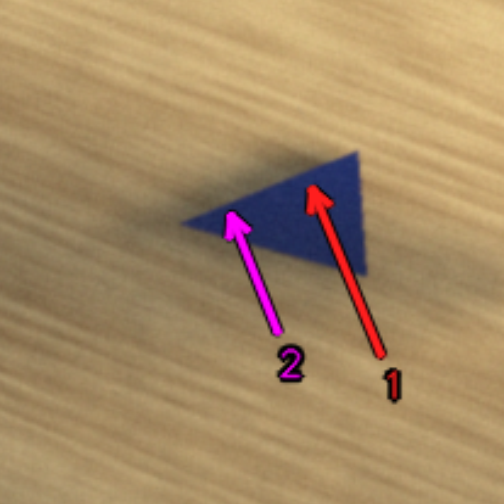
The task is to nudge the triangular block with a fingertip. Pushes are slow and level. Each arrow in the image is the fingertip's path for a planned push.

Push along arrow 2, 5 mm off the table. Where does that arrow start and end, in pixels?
From (277, 331) to (231, 215)

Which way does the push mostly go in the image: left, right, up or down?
up

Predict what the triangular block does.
It slides, and turns clockwise by about 30° (seen from above).
